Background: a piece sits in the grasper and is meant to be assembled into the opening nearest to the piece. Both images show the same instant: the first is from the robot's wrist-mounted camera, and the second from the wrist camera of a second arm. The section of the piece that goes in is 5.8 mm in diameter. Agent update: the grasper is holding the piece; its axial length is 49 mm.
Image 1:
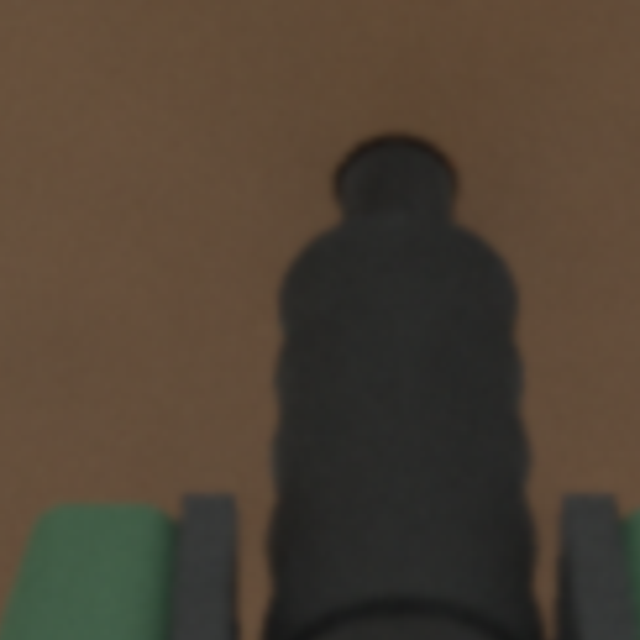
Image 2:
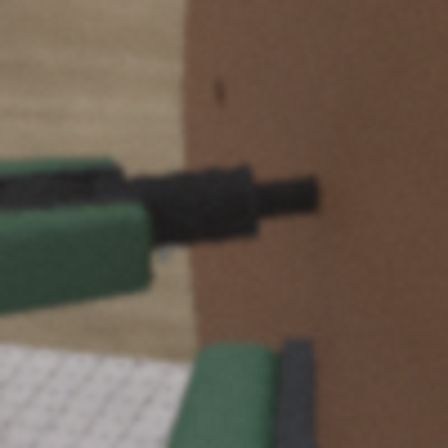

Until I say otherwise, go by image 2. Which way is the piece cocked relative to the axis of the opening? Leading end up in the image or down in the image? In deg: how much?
0.2 deg up
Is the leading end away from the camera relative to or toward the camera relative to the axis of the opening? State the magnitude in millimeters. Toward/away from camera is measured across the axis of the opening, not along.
0 mm
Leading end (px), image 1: (396, 188)
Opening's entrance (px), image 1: (396, 186)
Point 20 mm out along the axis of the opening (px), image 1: (403, 445)
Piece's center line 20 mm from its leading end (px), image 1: (400, 450)
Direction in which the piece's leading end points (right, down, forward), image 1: [0.02, -0.50, 0.87]
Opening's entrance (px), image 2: (314, 194)
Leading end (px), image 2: (313, 194)
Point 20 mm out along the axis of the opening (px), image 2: (187, 208)
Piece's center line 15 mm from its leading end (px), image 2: (218, 205)
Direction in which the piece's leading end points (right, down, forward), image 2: [0.95, -0.07, 0.30]
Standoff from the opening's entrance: 0 mm
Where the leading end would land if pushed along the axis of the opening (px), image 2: (314, 194)
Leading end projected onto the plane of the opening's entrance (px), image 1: (396, 186)
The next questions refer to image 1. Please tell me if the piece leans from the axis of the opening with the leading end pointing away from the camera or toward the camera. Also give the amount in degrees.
0.3 deg toward
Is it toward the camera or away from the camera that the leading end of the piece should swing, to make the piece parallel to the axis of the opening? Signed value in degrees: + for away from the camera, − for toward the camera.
0.3
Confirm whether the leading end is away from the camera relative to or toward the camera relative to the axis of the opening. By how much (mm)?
0 mm
